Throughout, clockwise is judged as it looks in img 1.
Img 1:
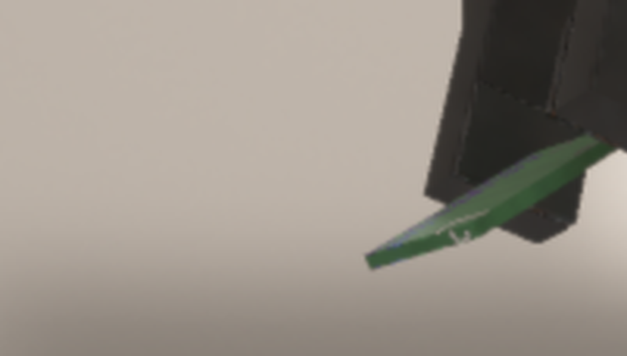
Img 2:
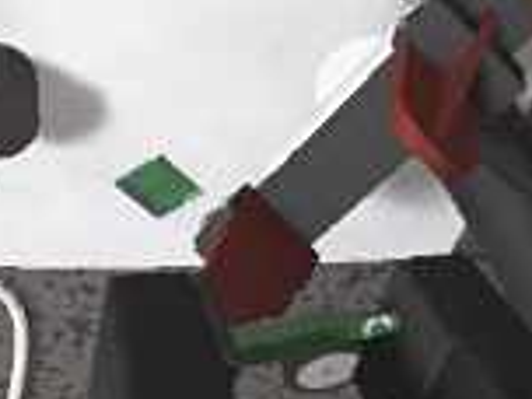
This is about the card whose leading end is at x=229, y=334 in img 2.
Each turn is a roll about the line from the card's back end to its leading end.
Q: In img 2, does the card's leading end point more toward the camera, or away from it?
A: away
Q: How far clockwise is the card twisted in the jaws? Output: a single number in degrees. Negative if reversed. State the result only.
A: 7
